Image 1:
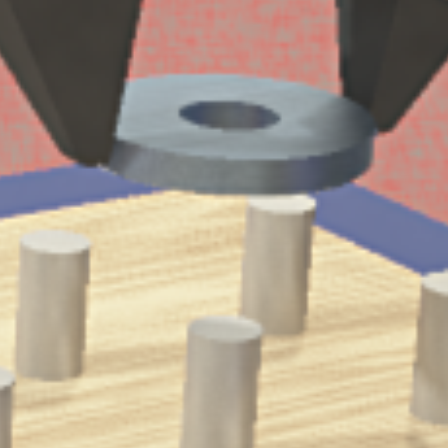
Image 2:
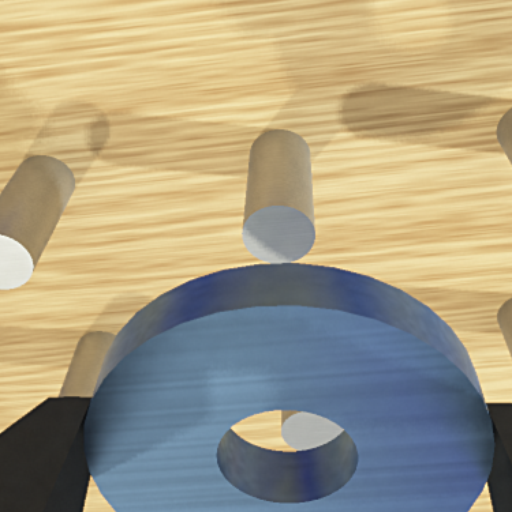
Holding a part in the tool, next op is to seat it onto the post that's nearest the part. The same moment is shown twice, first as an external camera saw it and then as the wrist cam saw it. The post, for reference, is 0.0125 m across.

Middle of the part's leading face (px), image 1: (226, 152)
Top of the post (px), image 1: (225, 328)
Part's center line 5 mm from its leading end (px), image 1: (228, 123)
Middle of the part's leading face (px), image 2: (287, 407)
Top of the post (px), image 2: (278, 235)
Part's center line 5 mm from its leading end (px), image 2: (287, 447)
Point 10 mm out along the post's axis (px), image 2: (277, 279)
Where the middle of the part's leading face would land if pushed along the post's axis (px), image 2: (286, 241)
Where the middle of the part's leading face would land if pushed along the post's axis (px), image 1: (214, 326)
